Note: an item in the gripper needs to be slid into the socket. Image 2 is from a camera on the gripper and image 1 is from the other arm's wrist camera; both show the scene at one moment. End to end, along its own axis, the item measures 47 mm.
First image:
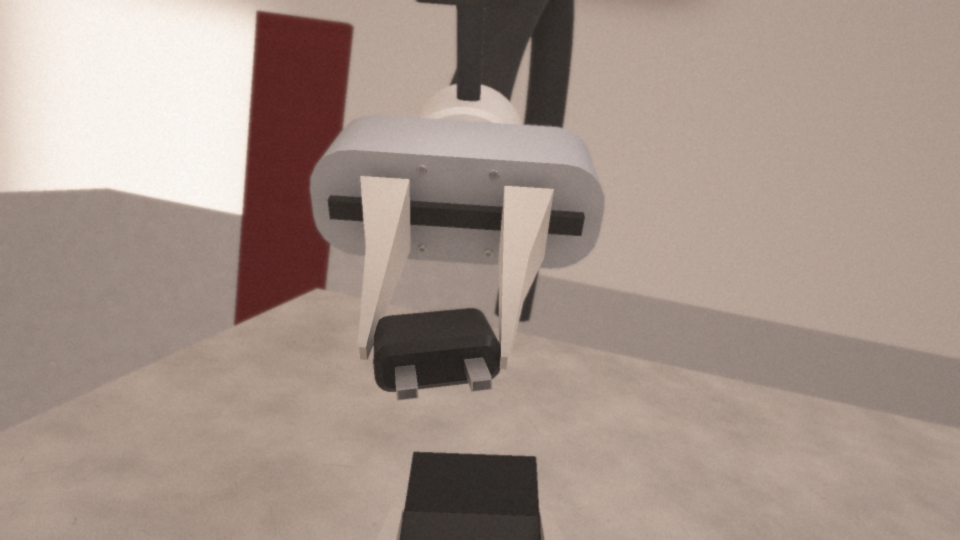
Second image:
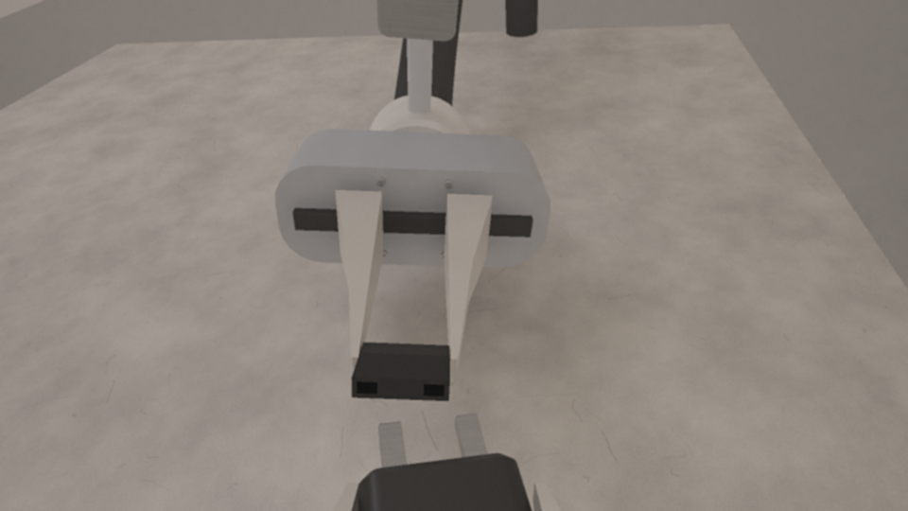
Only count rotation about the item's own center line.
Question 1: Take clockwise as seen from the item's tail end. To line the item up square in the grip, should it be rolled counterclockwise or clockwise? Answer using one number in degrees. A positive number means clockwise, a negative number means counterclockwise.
-5.9
